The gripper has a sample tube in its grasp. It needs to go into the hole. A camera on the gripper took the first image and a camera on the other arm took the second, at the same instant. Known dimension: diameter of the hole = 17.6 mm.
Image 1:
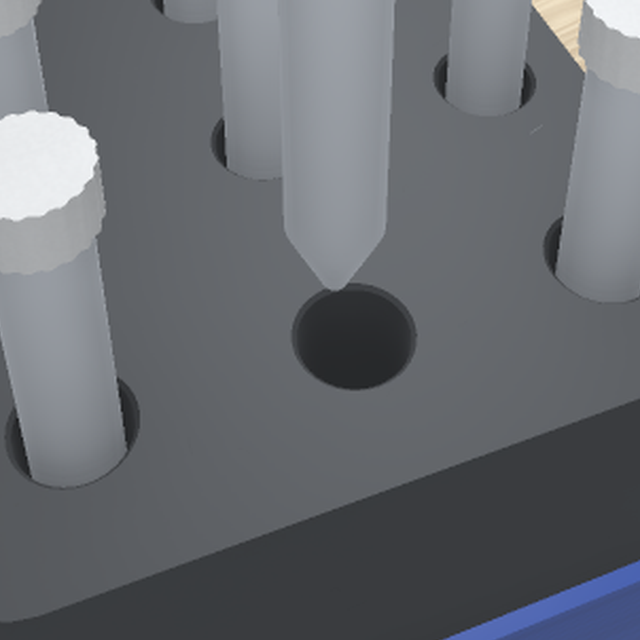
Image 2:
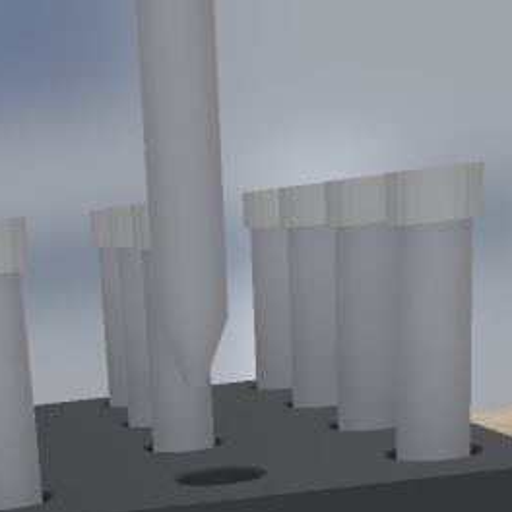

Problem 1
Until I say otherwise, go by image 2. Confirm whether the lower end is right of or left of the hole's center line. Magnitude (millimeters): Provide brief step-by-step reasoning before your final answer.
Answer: Lower end at (195, 386), hole at (219, 475)
Gap along the axis ≈ 18.8 mm
Pushed straight in, it lands at (200, 481)
Its miss has a component of 19.5 px left
Scale that way ≈ 5.06 px/mm
Offset = 19.5 / 5.06 = 3.9 mm
Final answer: 3.9 mm left

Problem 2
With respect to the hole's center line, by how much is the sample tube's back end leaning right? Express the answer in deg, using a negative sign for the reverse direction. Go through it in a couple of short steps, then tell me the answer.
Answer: Lower end at (195, 386)
50 mm back along its center line: (180, 111)
If it were straight, that would be at (180, 111)
The difference has a component of 0.0 px right
At about 5.55 px/mm, that's 0.0 / 5.55 = 0.0 mm
Its back end leans asin(0.0 / 50) = 0° that way
Final answer: 0

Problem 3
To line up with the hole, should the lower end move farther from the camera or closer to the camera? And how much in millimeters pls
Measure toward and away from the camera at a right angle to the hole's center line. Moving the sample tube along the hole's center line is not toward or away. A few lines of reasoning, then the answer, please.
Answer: Image 2: lower end at (195, 386), hole at (219, 475)
Image 1: lower end at (334, 280), hole at (354, 334)
Let g be the gap along the axis, d the offset away from image 2's camera, and s the offset to the right in image 2
s ≈ -3.8 mm
In image 2 it looks 17.8 mm out along the axis: 0.98 g + 0.19 d = 17.8
In image 1 it looks 7.2 mm out along the axis: 0.59 g + 0.79 d + 0.17 s = 7.2
Solving: g = 19.0 mm, d = -4.2 mm
Final answer: 4.2 mm farther
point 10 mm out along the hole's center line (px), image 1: (354, 292)
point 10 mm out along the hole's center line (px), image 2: (217, 426)
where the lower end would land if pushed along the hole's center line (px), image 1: (334, 361)

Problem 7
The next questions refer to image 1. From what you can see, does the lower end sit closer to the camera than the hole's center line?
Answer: yes

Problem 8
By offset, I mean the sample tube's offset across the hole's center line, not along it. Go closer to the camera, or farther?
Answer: Farther.
